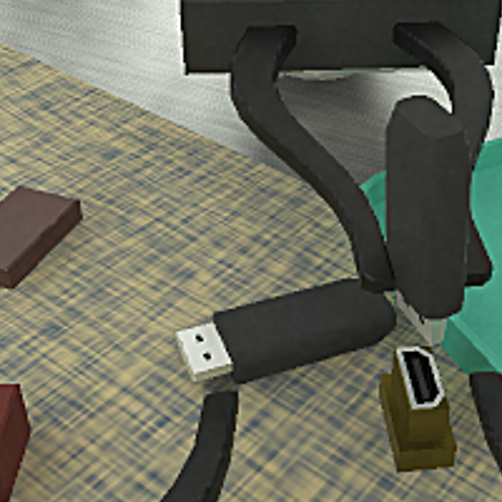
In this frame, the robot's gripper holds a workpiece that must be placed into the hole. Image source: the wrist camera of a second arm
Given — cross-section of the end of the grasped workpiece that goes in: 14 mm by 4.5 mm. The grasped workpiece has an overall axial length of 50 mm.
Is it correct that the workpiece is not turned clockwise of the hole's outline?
Yes

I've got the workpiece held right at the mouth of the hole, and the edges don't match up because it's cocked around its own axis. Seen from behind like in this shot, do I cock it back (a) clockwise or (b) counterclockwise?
a

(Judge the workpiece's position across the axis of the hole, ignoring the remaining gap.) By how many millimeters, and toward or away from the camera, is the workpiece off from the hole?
7.1 mm away from the camera.

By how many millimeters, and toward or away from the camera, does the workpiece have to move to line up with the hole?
7.1 mm toward the camera.

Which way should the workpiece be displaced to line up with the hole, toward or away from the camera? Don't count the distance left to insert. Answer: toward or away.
toward

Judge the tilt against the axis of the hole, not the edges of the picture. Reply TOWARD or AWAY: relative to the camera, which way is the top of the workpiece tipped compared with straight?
TOWARD

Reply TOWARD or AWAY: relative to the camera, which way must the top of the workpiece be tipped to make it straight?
AWAY

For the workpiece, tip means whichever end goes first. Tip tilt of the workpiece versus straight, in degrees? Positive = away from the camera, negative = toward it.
+2°

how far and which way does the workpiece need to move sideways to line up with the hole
1.1 mm right

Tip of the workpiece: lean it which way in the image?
Left

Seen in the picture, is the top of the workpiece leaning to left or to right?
left
